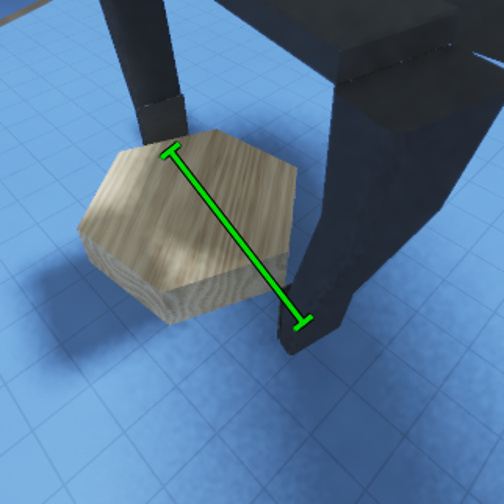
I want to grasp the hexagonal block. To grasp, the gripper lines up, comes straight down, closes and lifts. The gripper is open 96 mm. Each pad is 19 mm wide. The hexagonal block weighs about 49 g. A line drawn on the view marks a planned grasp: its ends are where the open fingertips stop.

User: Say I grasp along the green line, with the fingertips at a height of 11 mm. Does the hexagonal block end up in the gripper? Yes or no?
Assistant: Yes
